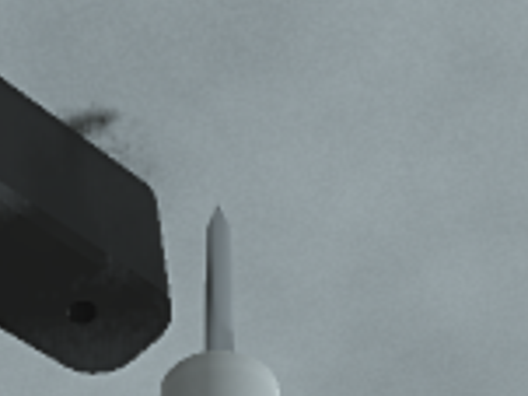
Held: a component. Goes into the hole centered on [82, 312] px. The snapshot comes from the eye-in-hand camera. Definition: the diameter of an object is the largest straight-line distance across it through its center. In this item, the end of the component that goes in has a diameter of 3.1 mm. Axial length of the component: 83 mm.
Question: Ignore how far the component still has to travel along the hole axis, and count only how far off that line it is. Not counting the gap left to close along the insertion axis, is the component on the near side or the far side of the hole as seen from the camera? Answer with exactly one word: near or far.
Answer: near

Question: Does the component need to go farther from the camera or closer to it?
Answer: Farther from the camera, by 16.1 mm.

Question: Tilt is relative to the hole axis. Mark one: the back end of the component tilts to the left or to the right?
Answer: left

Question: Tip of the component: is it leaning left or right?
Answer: Right.

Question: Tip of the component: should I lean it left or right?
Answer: Left.

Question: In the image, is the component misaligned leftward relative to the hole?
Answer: No

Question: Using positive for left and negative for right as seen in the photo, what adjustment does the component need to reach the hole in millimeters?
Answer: +18.7 mm

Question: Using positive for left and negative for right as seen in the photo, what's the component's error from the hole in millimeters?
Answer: -18.7 mm
